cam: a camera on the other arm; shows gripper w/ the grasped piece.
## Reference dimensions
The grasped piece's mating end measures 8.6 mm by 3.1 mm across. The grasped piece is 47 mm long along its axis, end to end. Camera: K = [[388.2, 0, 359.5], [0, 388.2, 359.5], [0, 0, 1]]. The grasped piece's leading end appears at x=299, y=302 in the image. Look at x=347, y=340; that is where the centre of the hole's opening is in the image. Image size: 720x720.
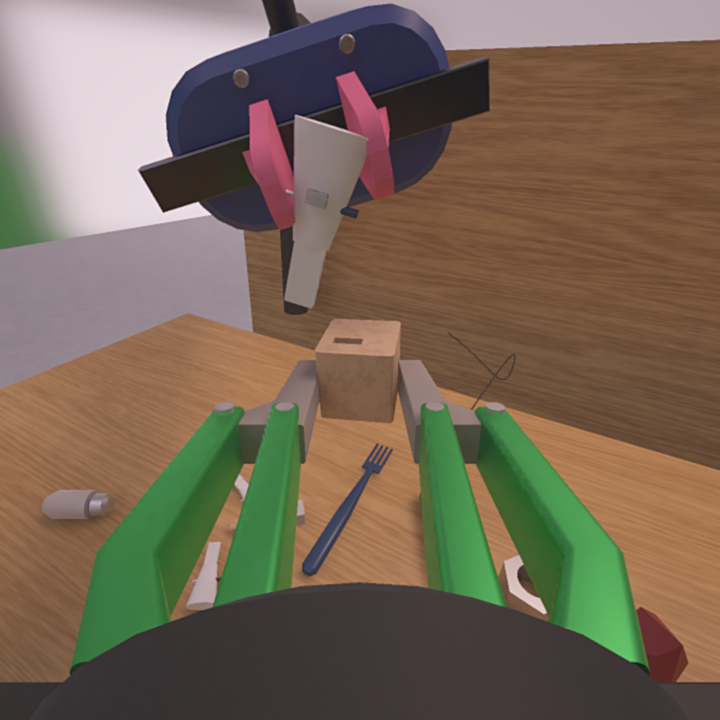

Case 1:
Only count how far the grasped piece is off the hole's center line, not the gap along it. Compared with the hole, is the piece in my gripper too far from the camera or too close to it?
It's too close to the camera.
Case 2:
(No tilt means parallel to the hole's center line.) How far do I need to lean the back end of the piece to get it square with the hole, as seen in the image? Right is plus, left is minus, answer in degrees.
-16°
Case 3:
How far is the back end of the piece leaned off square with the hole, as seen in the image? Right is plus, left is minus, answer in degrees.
16°
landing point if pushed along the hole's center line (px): x=304, y=348
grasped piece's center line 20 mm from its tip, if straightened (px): x=291, y=233
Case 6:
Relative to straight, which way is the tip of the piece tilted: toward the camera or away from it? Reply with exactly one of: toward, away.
away
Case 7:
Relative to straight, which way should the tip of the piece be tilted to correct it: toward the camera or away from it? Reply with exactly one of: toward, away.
toward
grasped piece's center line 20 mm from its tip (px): x=312, y=237
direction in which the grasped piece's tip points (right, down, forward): [-0.26, 0.82, 0.52]
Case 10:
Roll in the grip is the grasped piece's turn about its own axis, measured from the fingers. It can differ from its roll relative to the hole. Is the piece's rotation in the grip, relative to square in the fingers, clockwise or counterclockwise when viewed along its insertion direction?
Clockwise
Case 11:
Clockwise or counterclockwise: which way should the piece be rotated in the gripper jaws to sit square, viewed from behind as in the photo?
Counterclockwise
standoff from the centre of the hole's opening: 15 mm
